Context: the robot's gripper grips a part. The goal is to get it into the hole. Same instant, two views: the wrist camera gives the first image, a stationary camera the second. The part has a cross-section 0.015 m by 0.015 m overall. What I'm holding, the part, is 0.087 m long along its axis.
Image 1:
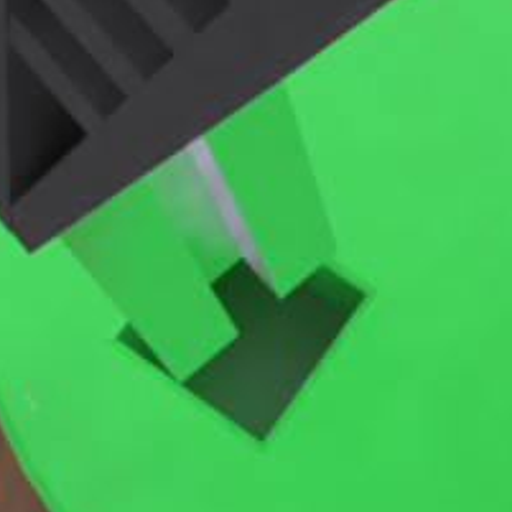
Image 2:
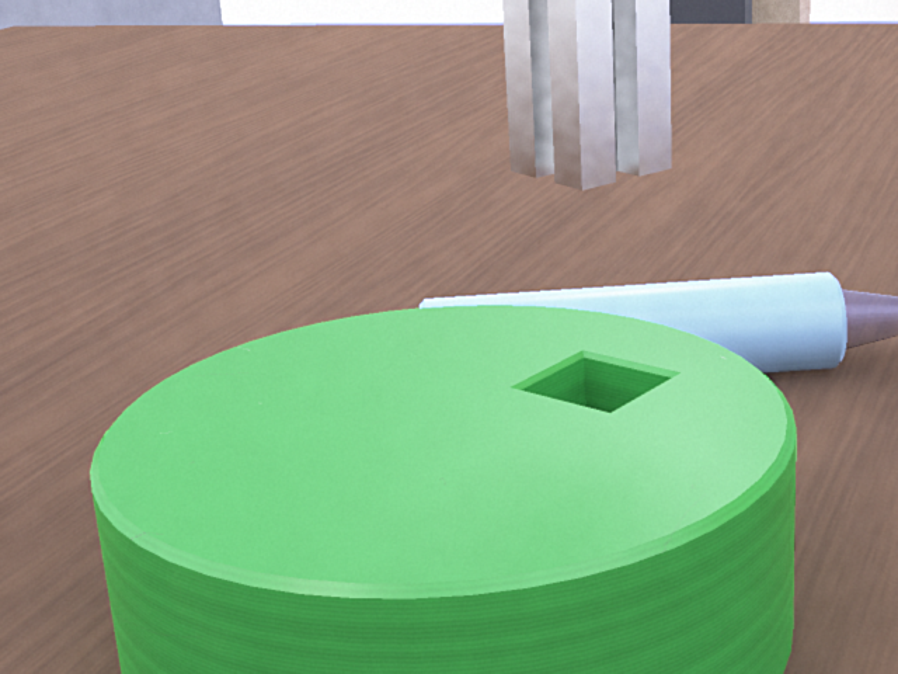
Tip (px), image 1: (193, 240)
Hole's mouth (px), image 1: (239, 314)
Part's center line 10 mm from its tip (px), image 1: (175, 209)
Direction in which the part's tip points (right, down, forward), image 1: [0.19, 0.31, 0.93]
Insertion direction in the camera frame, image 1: [0.19, 0.31, 0.93]
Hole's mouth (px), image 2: (595, 380)
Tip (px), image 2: (590, 169)
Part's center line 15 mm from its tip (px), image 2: (586, 55)
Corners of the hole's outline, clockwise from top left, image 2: (517, 386), (583, 352), (674, 373), (609, 410)
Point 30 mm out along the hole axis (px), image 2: (588, 168)
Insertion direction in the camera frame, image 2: [0.07, 0.94, 0.34]
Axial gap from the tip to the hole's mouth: 29.8 mm
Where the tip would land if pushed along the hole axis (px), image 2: (597, 379)
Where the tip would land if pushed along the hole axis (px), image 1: (237, 315)
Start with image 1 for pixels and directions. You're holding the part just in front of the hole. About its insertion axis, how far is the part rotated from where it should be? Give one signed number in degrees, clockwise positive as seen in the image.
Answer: +15°
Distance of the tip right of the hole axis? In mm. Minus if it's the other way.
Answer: -0.2
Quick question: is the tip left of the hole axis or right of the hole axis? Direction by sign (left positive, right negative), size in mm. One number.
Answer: 0.2
